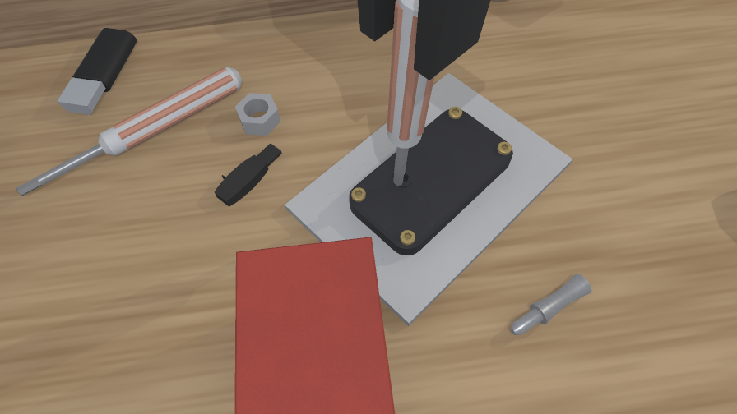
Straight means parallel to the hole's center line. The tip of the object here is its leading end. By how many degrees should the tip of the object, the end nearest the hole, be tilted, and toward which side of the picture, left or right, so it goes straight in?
2° to the right
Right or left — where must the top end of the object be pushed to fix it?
It must be pushed to the left.
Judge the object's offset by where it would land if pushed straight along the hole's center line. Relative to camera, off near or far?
Near
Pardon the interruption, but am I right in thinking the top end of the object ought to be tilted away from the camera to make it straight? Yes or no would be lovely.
Yes
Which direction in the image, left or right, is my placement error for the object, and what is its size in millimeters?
Left, 2 mm
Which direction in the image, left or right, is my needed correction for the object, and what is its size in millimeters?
Right, 2 mm
